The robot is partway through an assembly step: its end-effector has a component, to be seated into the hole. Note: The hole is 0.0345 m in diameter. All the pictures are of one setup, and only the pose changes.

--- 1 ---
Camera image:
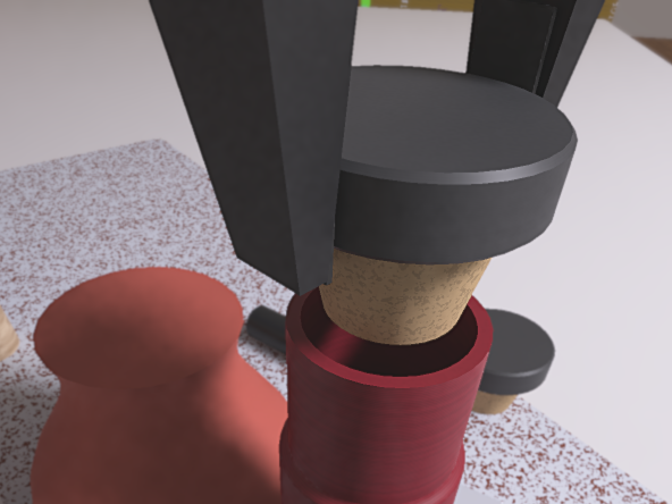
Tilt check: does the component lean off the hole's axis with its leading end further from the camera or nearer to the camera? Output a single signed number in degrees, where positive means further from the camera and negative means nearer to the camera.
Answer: 0
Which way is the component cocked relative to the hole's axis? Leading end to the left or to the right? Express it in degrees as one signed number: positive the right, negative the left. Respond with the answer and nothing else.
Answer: 0
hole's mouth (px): [389, 317]
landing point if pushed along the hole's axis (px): [389, 317]

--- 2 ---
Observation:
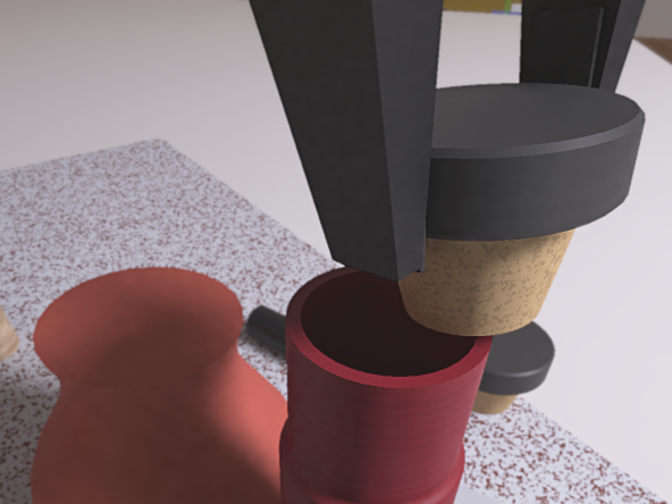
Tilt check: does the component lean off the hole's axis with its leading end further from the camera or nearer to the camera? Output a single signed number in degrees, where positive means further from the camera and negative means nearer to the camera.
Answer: -5
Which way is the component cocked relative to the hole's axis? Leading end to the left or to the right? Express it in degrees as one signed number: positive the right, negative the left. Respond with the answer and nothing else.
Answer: 9
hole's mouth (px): [389, 317]
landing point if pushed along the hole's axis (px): [468, 311]

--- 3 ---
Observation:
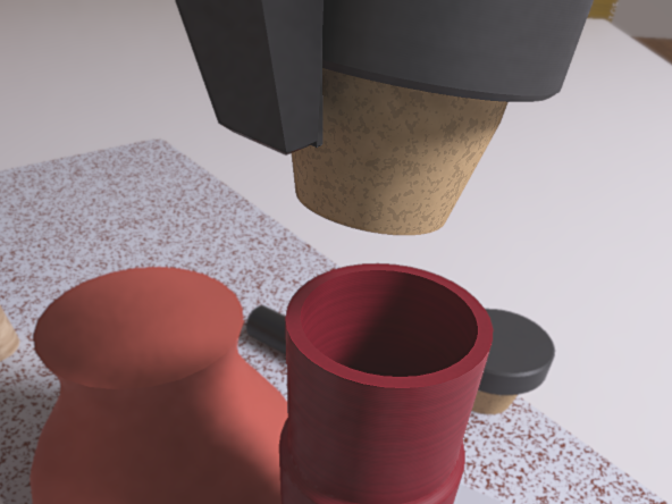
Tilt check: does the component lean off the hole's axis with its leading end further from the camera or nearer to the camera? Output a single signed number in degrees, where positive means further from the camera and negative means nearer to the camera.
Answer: -7
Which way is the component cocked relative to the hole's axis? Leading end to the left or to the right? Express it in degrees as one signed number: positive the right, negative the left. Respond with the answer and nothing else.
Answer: -6
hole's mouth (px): [389, 317]
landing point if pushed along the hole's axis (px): [361, 308]

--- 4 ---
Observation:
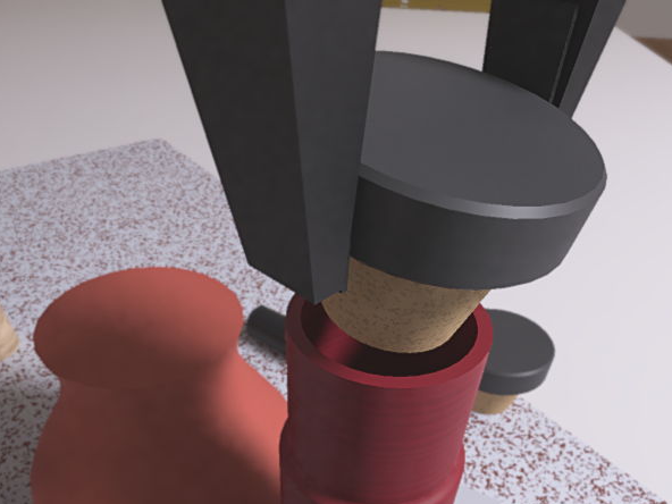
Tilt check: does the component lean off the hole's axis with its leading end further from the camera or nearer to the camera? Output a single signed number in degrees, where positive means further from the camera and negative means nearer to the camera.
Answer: 4
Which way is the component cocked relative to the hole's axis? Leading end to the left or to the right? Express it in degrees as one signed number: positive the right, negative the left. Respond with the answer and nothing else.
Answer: -9
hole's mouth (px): [389, 317]
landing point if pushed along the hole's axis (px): [386, 324]

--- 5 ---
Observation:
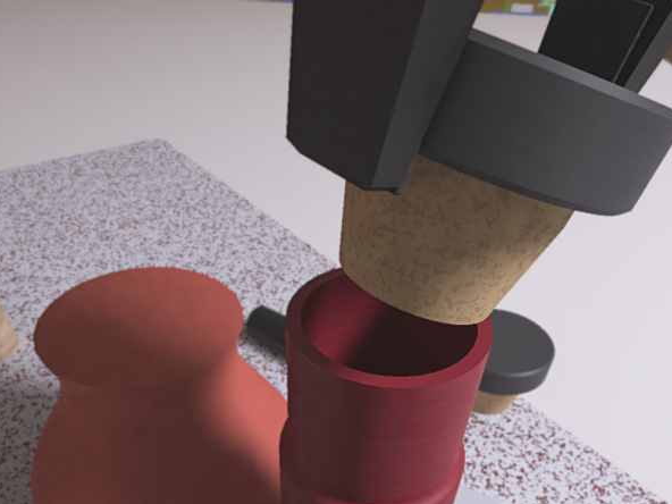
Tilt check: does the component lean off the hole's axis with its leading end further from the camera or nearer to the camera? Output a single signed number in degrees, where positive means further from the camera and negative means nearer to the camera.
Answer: -11
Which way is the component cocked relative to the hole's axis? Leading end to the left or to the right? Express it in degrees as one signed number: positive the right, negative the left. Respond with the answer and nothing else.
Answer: -14
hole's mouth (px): [389, 317]
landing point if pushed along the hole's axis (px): [402, 352]

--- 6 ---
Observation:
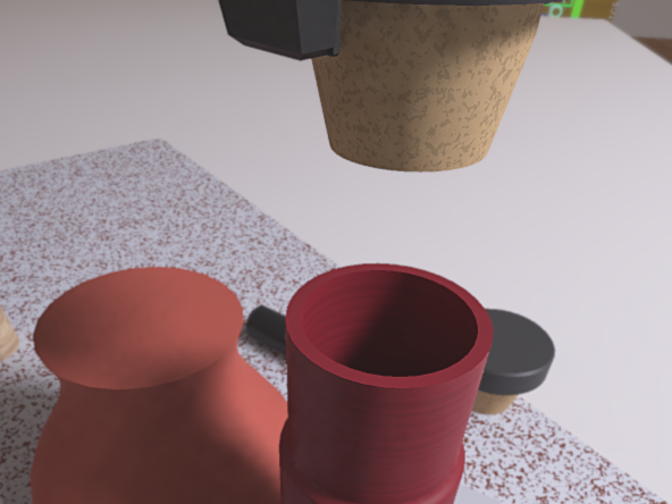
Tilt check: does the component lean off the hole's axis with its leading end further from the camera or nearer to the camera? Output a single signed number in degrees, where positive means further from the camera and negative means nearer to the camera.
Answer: -4
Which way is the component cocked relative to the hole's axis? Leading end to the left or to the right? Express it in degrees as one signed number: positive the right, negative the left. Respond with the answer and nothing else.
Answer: 2
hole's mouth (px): [389, 317]
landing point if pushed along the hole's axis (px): [388, 297]

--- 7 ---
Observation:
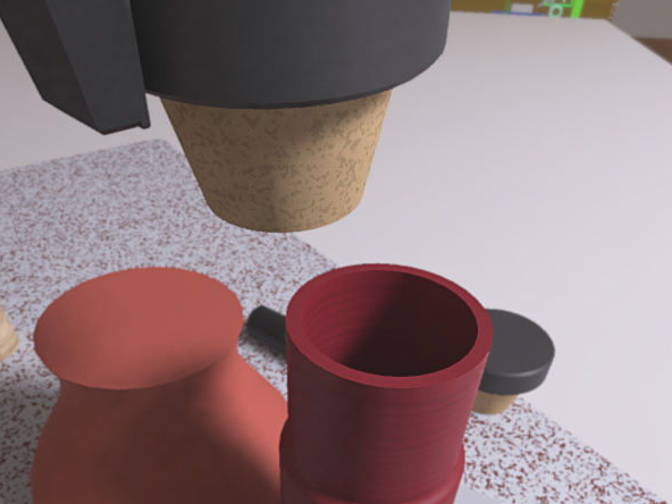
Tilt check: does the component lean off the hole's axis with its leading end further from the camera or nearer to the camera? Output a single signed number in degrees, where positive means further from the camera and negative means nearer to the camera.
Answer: 4
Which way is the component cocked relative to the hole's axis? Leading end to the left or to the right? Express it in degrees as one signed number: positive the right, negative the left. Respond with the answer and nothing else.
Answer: 3
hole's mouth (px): [389, 317]
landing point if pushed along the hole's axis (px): [287, 308]

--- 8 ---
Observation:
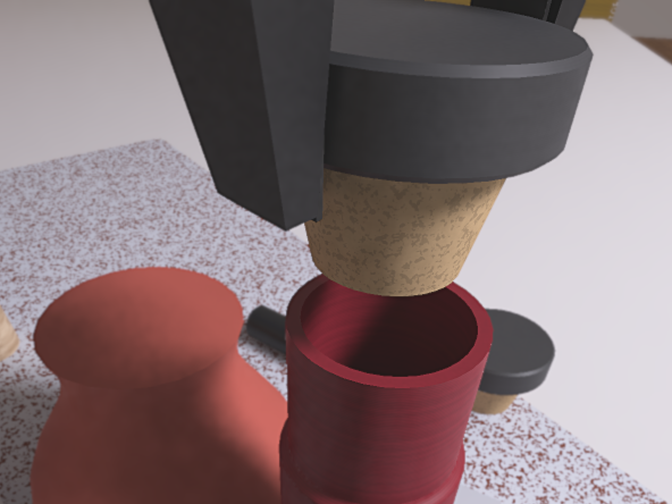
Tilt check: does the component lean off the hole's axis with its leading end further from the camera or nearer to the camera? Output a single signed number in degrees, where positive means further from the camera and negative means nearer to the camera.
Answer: -2
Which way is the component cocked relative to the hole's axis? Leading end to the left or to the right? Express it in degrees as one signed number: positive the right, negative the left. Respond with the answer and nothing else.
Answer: 0
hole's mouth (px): [389, 317]
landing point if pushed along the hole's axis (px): [378, 323]
